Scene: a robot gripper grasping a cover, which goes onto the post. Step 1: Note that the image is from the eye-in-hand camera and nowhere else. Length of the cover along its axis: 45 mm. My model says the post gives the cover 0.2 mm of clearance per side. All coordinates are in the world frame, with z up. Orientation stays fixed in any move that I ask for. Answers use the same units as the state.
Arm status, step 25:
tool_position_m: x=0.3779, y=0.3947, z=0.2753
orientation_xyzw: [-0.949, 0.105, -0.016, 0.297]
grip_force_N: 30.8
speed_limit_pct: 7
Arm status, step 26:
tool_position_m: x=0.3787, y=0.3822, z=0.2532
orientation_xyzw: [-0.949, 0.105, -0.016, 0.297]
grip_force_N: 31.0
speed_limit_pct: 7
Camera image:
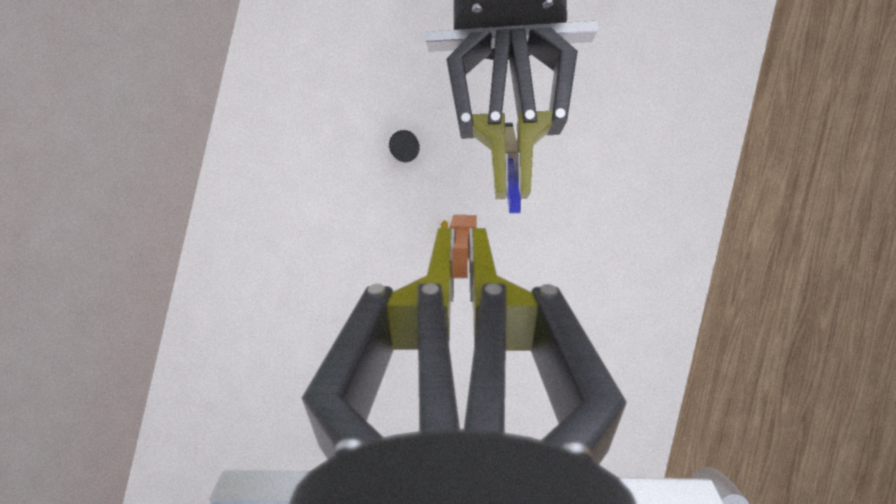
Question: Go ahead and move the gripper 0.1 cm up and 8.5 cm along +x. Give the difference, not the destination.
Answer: x=0.0850, y=0.0000, z=0.0010
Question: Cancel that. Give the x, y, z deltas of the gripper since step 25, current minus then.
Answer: x=0.0008, y=-0.0125, z=-0.0221
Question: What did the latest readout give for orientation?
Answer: [-0.949, 0.105, -0.016, 0.297]
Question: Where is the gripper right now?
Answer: x=0.3787, y=0.3822, z=0.2532
